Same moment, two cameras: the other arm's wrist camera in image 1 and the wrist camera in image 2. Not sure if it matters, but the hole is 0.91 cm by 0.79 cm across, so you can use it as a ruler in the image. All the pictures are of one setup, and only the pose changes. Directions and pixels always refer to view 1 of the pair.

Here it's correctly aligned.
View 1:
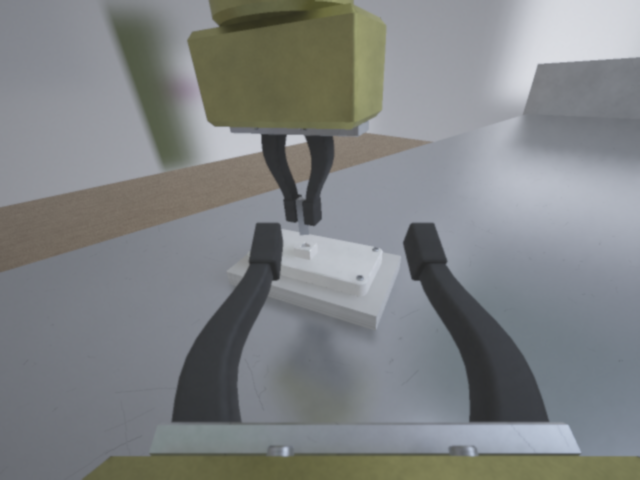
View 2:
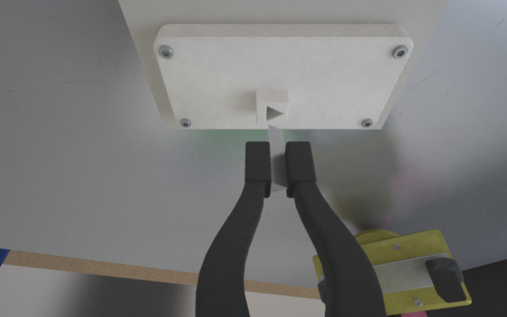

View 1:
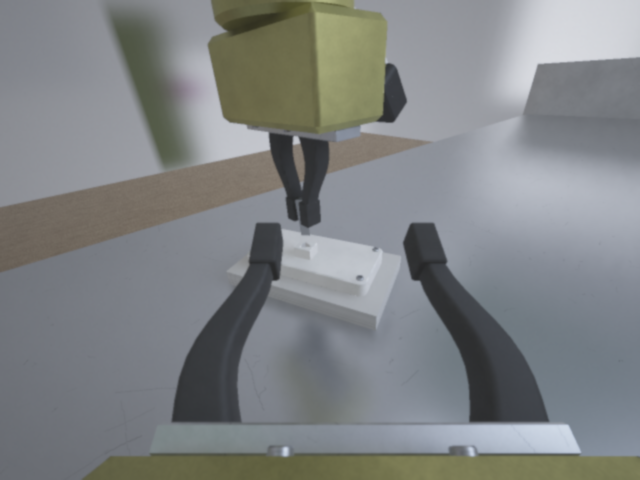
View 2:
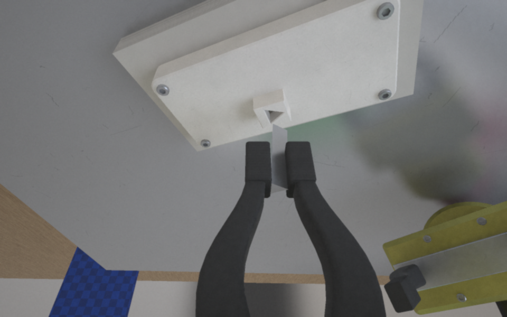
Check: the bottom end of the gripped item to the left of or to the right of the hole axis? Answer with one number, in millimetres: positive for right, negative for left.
1.8
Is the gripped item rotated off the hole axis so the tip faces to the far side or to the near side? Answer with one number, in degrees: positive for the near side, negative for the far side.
2
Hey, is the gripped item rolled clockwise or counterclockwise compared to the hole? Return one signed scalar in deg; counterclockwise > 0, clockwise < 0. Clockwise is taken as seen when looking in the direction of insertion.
-21
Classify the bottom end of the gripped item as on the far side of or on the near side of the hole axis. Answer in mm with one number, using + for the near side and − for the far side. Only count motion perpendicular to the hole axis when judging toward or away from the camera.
0.4
